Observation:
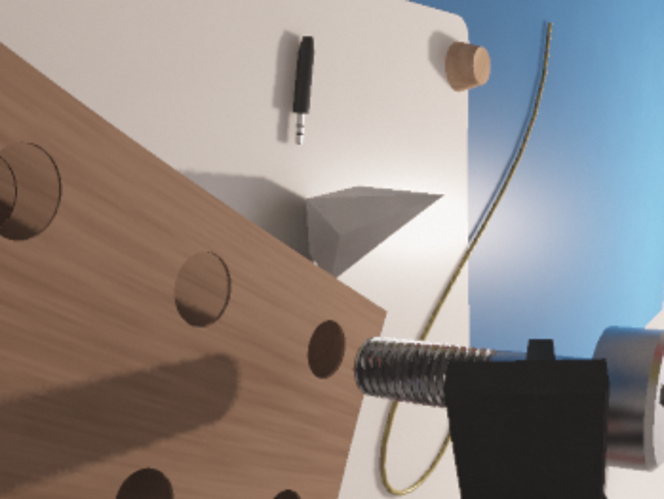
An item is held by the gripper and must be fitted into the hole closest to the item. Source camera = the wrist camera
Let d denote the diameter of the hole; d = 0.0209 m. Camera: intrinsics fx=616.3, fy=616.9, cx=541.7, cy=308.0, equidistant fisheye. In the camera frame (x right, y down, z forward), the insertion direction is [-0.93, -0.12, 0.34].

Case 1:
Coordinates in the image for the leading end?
(370, 366)

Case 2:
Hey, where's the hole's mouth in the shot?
(327, 349)

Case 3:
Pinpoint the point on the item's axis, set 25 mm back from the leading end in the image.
(434, 374)

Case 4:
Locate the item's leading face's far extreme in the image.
(386, 369)

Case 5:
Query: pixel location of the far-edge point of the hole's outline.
(344, 353)

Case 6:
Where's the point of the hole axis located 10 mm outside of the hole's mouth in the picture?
(349, 354)

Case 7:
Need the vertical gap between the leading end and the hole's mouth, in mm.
21.7

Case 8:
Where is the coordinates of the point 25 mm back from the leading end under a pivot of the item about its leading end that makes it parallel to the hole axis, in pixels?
(436, 379)

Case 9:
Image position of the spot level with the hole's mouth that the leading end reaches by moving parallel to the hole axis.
(321, 355)

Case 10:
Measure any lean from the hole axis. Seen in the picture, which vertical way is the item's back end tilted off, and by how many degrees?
Up, 3°

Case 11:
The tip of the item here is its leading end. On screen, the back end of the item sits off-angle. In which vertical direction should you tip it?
Down

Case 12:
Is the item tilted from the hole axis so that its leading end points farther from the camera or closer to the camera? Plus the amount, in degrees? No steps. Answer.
4° farther

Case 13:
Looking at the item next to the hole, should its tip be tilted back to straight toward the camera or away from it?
Its tip should be tilted back toward the camera.
